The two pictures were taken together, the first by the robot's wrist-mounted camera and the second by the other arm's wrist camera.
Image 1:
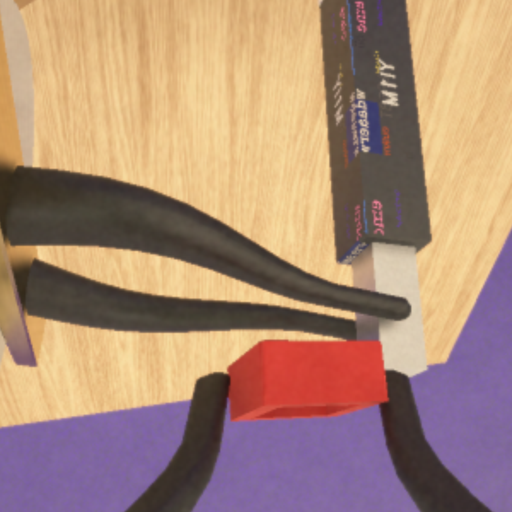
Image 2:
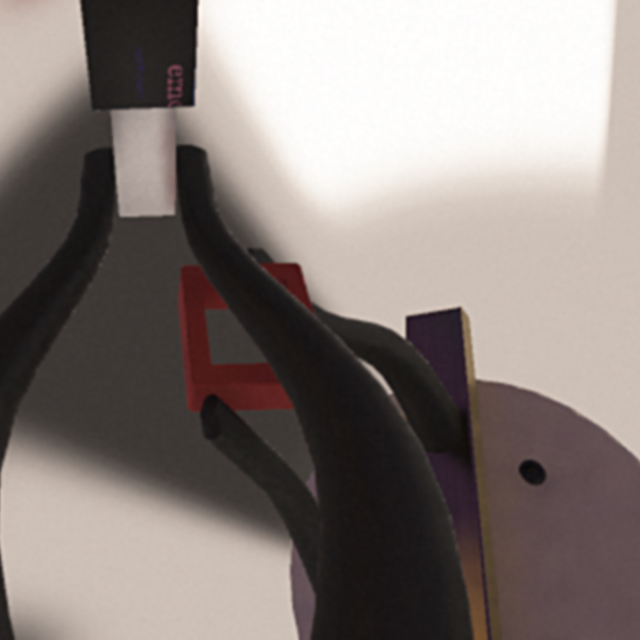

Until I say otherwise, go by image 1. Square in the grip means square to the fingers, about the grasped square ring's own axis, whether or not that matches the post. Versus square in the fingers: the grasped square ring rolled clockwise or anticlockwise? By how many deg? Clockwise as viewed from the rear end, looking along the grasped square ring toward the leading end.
21° clockwise

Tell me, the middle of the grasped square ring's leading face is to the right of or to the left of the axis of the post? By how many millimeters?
17.9 mm left

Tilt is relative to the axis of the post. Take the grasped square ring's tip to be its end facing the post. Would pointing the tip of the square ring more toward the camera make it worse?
Yes

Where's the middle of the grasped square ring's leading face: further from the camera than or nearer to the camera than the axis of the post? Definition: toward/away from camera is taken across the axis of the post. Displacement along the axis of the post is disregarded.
nearer

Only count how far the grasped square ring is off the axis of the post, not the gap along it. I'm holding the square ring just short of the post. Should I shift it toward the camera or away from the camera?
I should shift it away from the camera.
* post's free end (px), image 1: x=392, y=374
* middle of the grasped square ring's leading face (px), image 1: x=300, y=354
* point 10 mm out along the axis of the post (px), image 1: x=396, y=419
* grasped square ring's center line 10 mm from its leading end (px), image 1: x=304, y=409
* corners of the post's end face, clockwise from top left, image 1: x=359, y=378, x=382, y=367, x=427, y=369, x=402, y=380
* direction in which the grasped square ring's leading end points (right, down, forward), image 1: [-0.08, -0.98, 0.19]
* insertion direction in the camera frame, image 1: [-0.04, -0.97, 0.24]
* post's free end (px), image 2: x=146, y=195
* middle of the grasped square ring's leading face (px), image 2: x=250, y=318
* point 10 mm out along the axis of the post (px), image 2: x=147, y=227
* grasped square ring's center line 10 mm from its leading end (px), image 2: x=242, y=346
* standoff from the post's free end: 1.1 mm
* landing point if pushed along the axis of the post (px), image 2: x=251, y=315
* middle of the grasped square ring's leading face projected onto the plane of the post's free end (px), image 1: x=299, y=348

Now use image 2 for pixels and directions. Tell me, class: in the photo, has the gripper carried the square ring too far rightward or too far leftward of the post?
It has carried it too far rightward.

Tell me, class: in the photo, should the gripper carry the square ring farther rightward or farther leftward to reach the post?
It should carry it farther leftward.
